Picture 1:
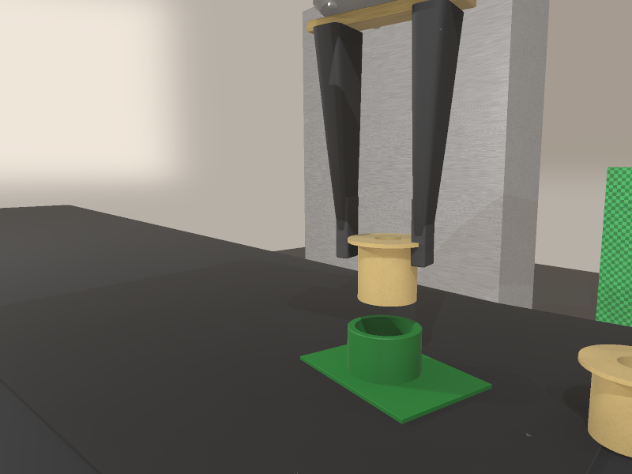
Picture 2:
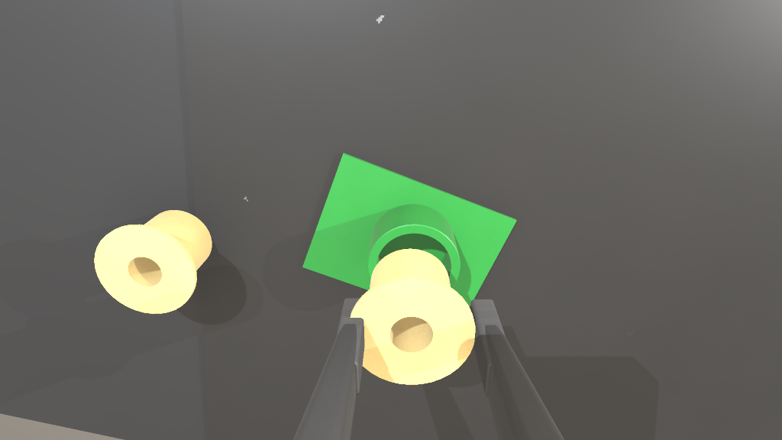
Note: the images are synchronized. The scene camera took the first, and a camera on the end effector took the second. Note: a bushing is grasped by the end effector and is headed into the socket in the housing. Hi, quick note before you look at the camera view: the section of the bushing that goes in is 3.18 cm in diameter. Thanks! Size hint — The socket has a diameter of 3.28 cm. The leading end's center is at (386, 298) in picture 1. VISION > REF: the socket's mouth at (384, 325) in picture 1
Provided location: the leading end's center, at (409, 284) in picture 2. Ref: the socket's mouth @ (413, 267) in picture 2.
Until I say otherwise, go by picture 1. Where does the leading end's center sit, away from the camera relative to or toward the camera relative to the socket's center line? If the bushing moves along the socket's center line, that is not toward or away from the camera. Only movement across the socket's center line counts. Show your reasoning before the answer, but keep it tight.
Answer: Picture 1: leading end at (386, 298), socket at (384, 325)
Picture 2: leading end at (409, 284), socket at (413, 267)
Let g be the gap along the axis, d the offset away from picture 1's camera, and s the offset to the right in picture 1
s ≈ 1.2 mm
In picture 1 it looks 14.8 mm out along the axis: 0.95 g + 0.32 d = 14.8
In picture 2 it looks 6.6 mm out along the axis: 0.48 g + 0.81 d + 0.35 s = 6.6
Solving: g = 16.3 mm, d = -2.0 mm
So: Toward
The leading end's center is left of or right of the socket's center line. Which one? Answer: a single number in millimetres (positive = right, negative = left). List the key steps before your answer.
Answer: Leading end at (386, 298), socket at (384, 325)
Gap along the axis ≈ 16.3 mm
Pushed straight in, it lands at (386, 327)
Its miss has a component of 2.2 px right
Scale that way ≈ 1.83 px/mm
Offset = 2.2 / 1.83 = 1.2 mm
So: 1.2
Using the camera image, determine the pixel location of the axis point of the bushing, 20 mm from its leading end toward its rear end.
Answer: (387, 262)
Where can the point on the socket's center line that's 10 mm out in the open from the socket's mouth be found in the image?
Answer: (384, 308)
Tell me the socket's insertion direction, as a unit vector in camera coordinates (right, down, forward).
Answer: [0.01, 0.99, 0.14]
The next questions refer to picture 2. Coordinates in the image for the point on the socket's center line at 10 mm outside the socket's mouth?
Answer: (414, 278)
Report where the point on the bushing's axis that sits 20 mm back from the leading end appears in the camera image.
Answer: (410, 312)
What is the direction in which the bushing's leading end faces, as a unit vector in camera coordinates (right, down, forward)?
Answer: [0.02, -0.39, 0.92]
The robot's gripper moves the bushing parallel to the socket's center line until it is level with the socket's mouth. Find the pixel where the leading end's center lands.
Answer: (409, 264)
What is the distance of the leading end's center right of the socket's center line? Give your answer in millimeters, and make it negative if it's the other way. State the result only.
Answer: -1.9
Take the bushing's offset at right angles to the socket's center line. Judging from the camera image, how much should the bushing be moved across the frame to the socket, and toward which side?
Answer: 1.9 mm toward the right
